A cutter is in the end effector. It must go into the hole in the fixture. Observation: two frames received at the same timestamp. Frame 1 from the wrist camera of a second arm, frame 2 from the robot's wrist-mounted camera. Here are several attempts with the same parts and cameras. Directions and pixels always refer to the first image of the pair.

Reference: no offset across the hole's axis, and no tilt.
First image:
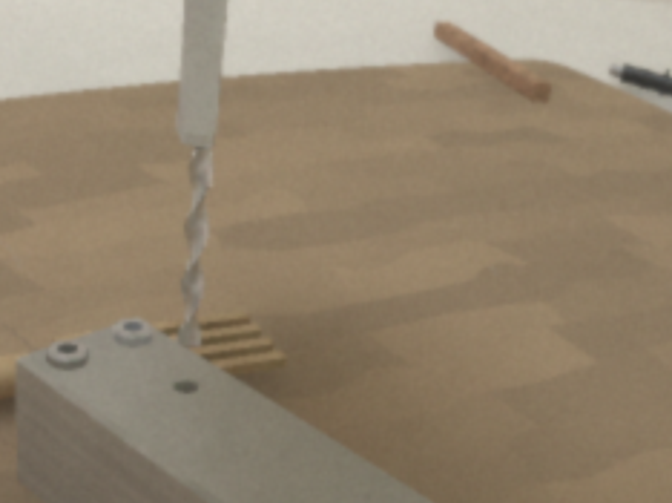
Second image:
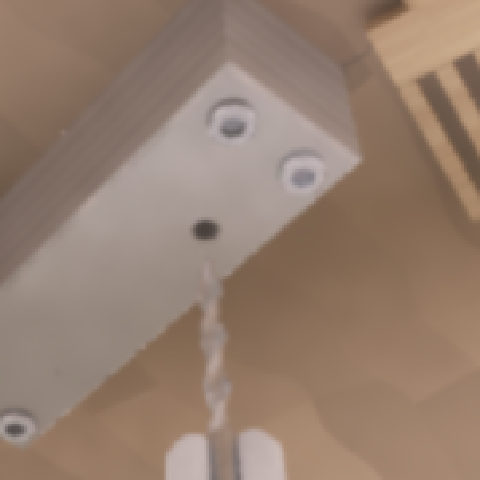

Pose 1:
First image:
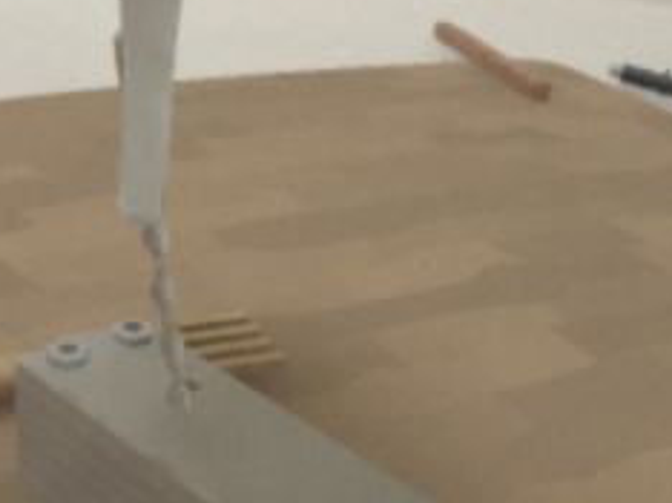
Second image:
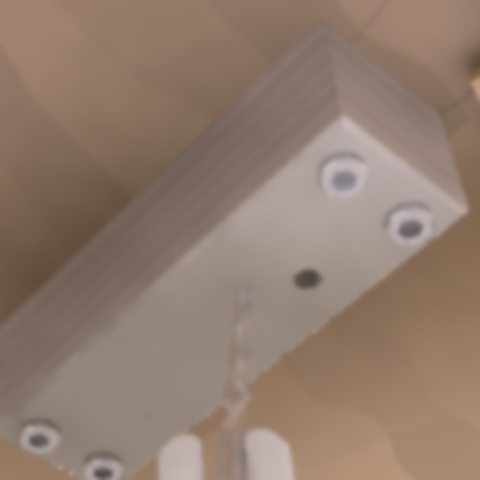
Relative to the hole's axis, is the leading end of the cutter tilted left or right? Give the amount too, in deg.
Right, 9°
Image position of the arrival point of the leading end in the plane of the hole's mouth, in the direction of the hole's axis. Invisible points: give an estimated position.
x=178, y=416
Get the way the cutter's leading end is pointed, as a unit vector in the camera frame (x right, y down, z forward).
[0.10, 0.78, 0.62]
